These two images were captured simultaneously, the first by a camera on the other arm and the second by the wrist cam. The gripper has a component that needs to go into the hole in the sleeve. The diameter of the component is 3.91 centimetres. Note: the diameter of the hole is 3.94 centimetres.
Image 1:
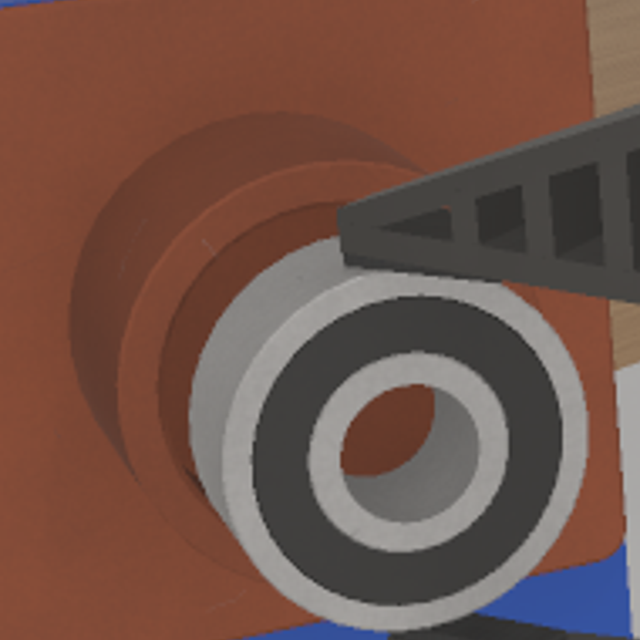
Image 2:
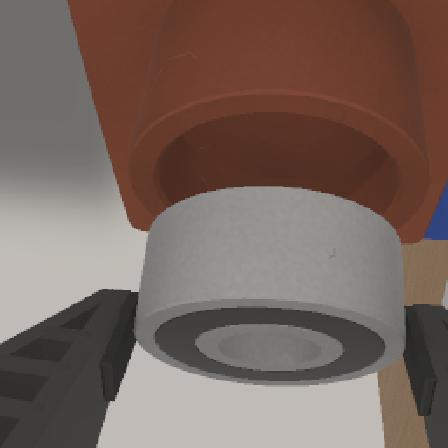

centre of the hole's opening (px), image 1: x=339, y=382
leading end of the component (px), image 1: x=369, y=411
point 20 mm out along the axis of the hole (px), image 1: x=391, y=434
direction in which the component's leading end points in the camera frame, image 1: [-0.36, -0.37, 0.86]
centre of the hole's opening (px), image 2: x=277, y=191
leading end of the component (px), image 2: x=274, y=253
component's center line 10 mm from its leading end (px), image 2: x=271, y=314
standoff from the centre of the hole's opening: 11.5 mm
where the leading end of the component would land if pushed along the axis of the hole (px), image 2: x=277, y=191
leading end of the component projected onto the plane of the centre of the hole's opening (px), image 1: x=339, y=382
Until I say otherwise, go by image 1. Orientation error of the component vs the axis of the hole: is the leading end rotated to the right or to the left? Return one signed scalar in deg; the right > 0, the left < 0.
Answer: 1
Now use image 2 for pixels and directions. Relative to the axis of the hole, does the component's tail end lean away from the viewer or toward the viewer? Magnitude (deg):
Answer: 1° away
